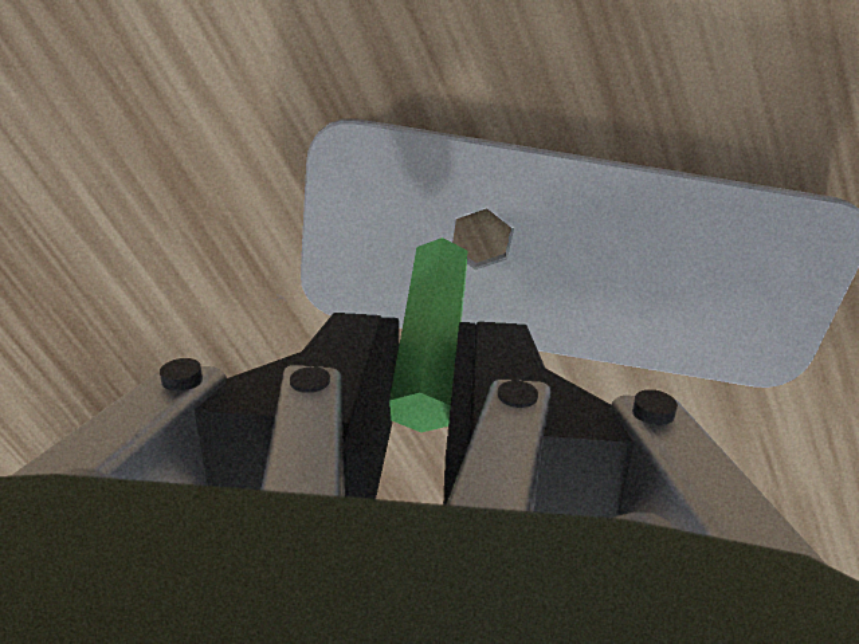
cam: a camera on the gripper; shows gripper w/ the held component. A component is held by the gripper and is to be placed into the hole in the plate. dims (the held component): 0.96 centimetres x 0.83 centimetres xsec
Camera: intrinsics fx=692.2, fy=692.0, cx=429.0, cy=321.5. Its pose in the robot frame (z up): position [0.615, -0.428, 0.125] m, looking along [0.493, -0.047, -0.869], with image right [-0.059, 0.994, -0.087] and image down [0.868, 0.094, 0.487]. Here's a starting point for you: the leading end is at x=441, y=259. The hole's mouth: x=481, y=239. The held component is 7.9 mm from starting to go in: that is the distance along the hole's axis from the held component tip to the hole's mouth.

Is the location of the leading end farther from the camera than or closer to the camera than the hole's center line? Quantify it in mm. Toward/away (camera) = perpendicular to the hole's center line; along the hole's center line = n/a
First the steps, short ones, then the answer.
Leading end at x=441, y=259, hole at x=481, y=239
Gap along the axis ≈ 7.9 mm
Pushed straight in, it lands at x=445, y=241
Its miss has a component of 5.9 px farther from the camera
Scale that way ≈ 5.33 px/mm
Offset = 5.9 / 5.33 = 1.1 mm
So: farther, 1.1 mm
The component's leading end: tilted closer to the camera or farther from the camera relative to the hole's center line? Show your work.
If it were straight, the component would be seen about 24° from end-on
It's seen about 43° from end-on
Its back end leans 43 - 24 = 19° farther from the camera, so its leading end points closer to the camera
So: closer
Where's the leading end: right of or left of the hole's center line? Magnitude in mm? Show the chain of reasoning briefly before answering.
Leading end at x=441, y=259, hole at x=481, y=239
Gap along the axis ≈ 7.9 mm
Pushed straight in, it lands at x=445, y=241
Its miss has a component of 35.5 px left
Scale that way ≈ 5.74 px/mm
Offset = 35.5 / 5.74 = 6.2 mm
So: left, 6.2 mm
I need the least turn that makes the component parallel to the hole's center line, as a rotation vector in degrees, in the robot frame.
[0, -19, 0]
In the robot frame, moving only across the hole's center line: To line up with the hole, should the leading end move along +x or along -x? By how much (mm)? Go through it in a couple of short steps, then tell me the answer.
Move right ≈ 6.2 mm, along [0.03, 1.00, 0.00]
Move farther from the camera ≈ -1.1 mm, along [1.00, -0.03, 0.00]
x: 6.2 × 0.03 + -1.1 × 1.0 = -0.9 mm
So: -x, 0.9 mm
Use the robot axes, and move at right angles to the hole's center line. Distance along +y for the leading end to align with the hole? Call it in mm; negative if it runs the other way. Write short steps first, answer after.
Move right ≈ 6.2 mm, along [0.03, 1.00, 0.00]
Move farther from the camera ≈ -1.1 mm, along [1.00, -0.03, 0.00]
y: 6.2 × 1.0 + -1.1 × -0.03 = 6.2 mm
So: 6.2
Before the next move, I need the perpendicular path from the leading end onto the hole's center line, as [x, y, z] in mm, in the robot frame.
[-1.0, 6.2, 0.0]
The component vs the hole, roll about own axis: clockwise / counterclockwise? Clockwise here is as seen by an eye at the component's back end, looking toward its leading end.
counterclockwise
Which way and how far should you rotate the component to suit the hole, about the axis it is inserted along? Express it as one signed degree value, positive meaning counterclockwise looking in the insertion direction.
-7°
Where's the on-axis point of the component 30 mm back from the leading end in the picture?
x=421, y=409
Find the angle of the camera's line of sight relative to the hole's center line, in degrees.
22°
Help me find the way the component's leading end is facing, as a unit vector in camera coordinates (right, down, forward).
[0.11, -0.74, 0.66]
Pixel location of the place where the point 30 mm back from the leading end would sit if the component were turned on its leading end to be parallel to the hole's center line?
x=425, y=355
